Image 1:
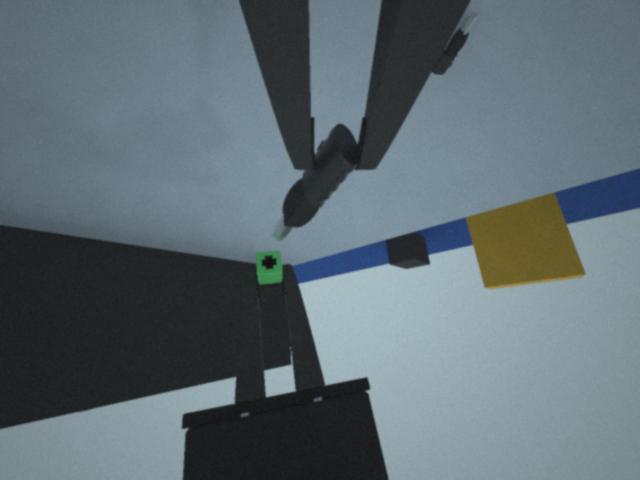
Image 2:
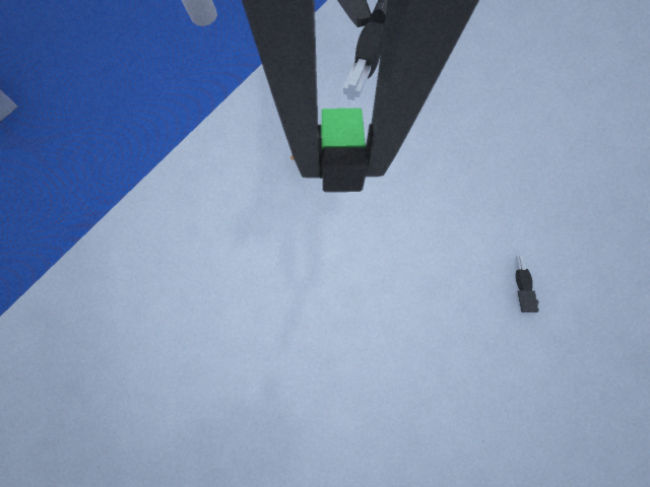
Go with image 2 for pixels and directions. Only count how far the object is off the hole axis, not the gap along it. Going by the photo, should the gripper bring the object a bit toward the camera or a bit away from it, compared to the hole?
A bit toward the camera, 6.0 mm.

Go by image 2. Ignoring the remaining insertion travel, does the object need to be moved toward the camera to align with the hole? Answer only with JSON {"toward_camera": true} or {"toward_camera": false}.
{"toward_camera": true}

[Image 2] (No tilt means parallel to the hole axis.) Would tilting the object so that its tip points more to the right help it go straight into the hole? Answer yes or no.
yes

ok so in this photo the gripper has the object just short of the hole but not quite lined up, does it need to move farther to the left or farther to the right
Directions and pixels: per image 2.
farther to the left
